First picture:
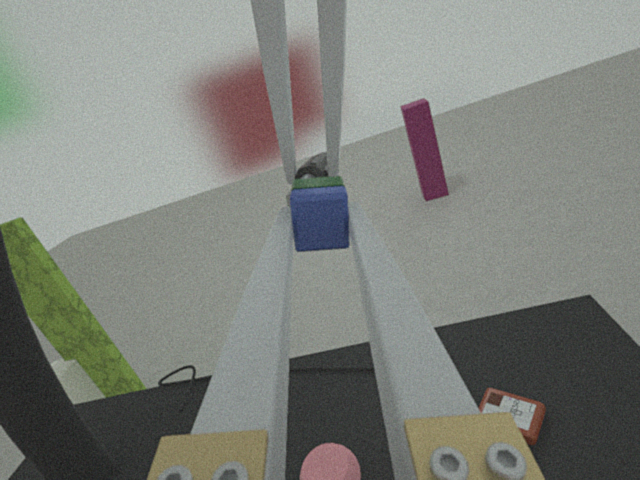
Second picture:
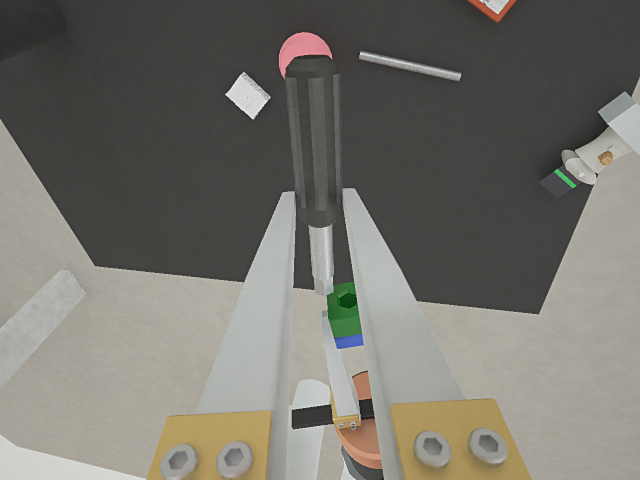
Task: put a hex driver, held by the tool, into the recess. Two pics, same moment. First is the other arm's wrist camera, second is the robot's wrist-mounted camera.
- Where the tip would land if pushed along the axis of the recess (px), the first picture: [295, 206]
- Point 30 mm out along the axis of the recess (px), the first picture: [317, 183]
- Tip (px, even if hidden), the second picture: [324, 290]
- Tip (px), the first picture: [295, 200]
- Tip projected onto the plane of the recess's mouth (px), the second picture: [327, 301]
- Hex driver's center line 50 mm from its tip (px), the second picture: [318, 194]

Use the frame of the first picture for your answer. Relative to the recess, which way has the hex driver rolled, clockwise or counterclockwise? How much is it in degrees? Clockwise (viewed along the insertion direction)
0.0°

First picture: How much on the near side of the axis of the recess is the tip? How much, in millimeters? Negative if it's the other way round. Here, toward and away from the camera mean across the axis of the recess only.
-1.4
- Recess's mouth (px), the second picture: [348, 299]
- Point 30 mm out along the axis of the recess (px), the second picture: [337, 252]
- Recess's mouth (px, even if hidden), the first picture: [319, 203]
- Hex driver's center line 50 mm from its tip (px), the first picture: [312, 179]

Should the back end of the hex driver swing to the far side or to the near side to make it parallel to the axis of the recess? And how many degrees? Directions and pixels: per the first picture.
Near side, 4.5°

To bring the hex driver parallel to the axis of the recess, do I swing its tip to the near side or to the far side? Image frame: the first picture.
Far side

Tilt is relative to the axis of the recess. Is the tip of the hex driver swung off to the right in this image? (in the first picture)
No.

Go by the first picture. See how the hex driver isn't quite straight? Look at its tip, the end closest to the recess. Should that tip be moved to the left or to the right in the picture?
Right

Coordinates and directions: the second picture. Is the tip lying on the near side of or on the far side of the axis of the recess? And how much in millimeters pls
Far side, 1.6 mm

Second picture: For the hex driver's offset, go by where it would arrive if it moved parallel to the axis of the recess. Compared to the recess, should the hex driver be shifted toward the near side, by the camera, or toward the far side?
Toward the near side, 1.6 mm.

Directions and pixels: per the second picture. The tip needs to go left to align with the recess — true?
No

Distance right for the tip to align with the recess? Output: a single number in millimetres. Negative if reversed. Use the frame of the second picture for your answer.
10.2
